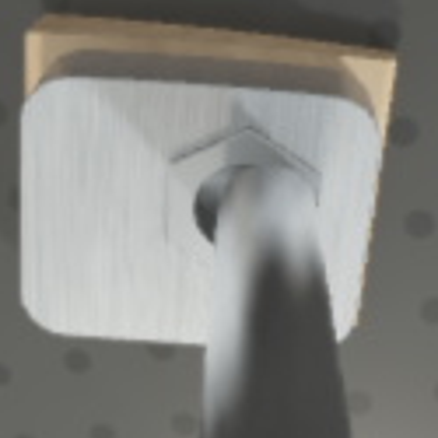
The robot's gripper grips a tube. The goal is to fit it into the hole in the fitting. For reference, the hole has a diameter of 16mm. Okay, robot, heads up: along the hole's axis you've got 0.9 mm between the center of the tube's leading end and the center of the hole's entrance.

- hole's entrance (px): [242, 209]
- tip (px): [267, 210]
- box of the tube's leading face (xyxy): [218, 164, 315, 255]
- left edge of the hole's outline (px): [192, 207]
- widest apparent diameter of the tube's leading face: 98 px
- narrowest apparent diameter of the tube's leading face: 91 px
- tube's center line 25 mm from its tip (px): [269, 263]
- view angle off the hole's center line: 23°
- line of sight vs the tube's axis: 17°
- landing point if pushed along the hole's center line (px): [267, 208]
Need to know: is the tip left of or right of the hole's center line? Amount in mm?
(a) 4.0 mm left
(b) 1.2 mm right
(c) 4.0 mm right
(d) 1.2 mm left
c
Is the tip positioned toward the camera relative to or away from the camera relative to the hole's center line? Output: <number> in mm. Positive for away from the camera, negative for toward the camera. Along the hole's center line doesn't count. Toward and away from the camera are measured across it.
-0.5
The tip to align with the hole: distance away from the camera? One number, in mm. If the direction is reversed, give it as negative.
0.5
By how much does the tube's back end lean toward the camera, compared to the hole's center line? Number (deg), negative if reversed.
6
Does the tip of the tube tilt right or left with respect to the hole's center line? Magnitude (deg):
1° left
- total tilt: 6°
